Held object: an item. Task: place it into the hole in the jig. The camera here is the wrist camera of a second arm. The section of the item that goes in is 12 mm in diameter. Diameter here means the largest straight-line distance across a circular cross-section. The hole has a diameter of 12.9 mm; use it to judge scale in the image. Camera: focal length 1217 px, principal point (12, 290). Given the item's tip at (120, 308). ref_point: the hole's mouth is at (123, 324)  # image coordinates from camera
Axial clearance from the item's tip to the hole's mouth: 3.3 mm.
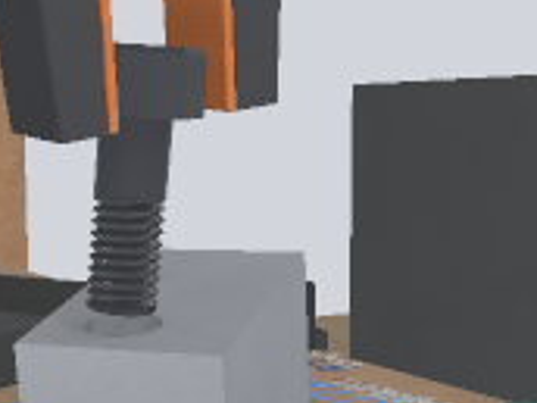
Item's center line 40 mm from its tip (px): (140, 58)
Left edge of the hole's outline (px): (84, 327)
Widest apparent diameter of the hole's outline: 79 px
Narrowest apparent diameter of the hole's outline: 25 px
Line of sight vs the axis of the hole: 72°
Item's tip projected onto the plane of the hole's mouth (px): (122, 328)
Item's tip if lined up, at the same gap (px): (122, 305)

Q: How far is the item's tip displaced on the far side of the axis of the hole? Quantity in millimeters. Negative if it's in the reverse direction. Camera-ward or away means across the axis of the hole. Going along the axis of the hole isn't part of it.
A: -2.0

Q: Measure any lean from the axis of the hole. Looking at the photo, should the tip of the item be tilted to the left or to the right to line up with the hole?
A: To the right.
